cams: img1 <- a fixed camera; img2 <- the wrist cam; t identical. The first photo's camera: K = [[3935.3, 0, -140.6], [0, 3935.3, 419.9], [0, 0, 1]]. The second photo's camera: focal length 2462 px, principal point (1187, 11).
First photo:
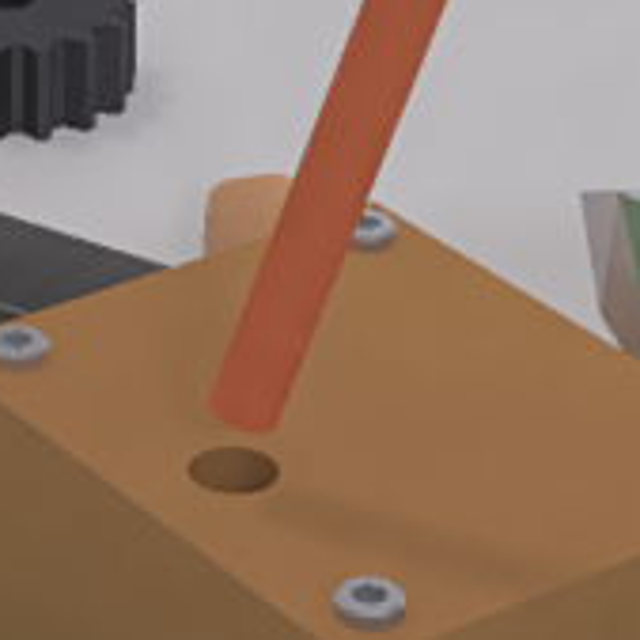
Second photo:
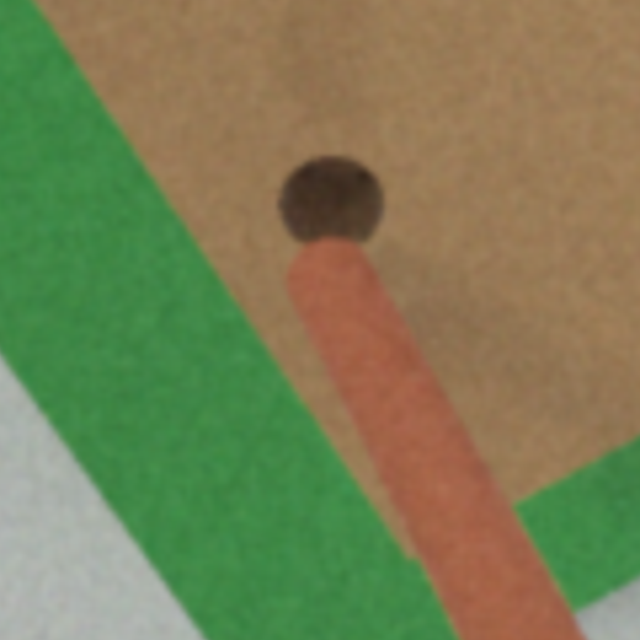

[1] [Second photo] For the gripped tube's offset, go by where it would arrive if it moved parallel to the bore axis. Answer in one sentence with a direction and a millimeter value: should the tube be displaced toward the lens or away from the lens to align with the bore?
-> It should be displaced 2.8 mm toward the lens.
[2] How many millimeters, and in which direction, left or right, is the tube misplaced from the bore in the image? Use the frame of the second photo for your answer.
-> 0.6 mm, right
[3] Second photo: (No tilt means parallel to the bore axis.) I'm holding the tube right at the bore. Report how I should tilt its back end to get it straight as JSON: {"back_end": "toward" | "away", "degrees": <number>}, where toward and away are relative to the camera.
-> {"back_end": "toward", "degrees": 2.4}
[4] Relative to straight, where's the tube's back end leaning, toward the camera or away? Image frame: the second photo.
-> It's leaning away from the camera.
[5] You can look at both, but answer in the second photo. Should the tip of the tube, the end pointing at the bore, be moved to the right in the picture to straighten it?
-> Yes
